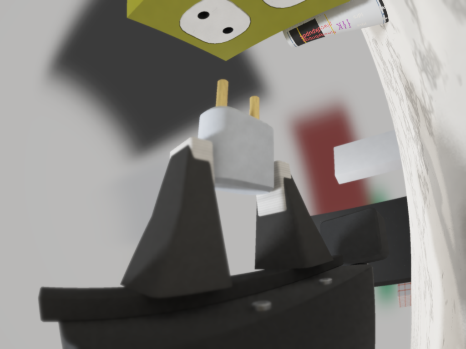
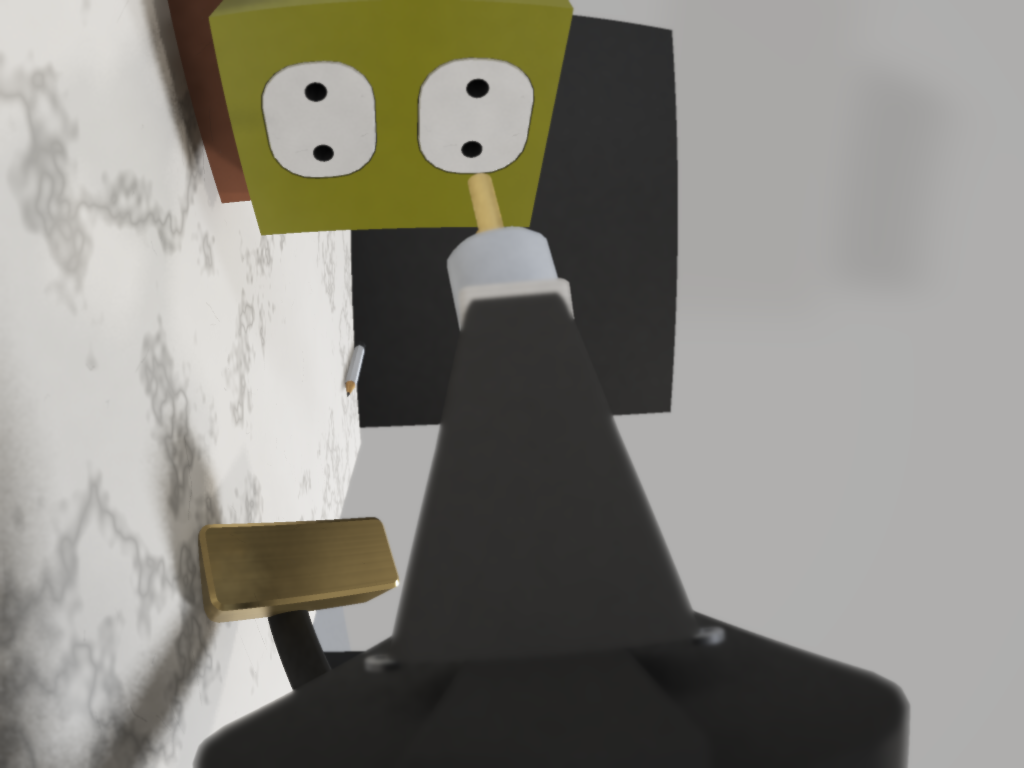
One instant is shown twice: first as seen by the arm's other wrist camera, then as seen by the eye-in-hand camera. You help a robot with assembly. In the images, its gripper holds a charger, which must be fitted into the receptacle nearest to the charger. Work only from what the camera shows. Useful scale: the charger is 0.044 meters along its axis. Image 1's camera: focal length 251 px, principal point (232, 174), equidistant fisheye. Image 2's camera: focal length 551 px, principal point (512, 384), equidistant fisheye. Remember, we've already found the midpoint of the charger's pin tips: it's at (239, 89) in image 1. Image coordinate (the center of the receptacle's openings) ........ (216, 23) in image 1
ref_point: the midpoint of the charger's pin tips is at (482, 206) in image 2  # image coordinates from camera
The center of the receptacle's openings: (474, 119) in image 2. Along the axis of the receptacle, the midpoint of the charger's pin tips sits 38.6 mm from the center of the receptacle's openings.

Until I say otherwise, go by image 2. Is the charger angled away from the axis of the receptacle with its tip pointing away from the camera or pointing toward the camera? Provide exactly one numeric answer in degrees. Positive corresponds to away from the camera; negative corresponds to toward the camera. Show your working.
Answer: Tip at (482, 206)
10 mm back along its center line: (492, 247)
If it were straight, that would be at (486, 240)
The difference has a component of 9.1 px away from the camera
At about 3.64 px/mm, that's 9.1 / 3.64 = 2.5 mm
Its tail end leans asin(2.5 / 10) = 14° that way, so its tip points toward the camera
Final answer: -14
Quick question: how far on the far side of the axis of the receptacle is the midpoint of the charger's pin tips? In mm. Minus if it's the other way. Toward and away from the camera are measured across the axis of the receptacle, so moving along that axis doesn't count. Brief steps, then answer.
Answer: Image 2: tip at (482, 206), receptacle at (474, 119)
Image 1: tip at (239, 89), receptacle at (216, 23)
Let g be the gap along the axis, d the offset away from image 2's camera, and s the offset to the right in image 2
s ≈ -0.7 mm
In image 2 it looks 17.7 mm out along the axis: 0.53 g + 0.85 d = 17.7
In image 1 it looks 30.7 mm out along the axis: 0.76 g - 0.49 d + 0.43 s = 30.7
Solving: g = 38.7 mm, d = -3.3 mm
Final answer: -3.3
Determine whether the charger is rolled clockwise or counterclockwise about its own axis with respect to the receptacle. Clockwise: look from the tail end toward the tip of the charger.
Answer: counterclockwise
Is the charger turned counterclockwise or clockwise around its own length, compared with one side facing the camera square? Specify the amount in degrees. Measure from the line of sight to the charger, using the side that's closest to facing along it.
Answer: clockwise, 4°
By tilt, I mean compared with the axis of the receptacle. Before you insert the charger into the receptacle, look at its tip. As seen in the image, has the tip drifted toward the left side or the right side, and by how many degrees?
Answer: The left side, 5 degrees
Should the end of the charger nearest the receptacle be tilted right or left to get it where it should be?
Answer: right
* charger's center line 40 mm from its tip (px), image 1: (236, 180)
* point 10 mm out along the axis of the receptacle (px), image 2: (477, 141)
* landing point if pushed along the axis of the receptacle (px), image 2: (470, 109)
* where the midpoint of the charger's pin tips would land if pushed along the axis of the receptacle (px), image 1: (222, 24)
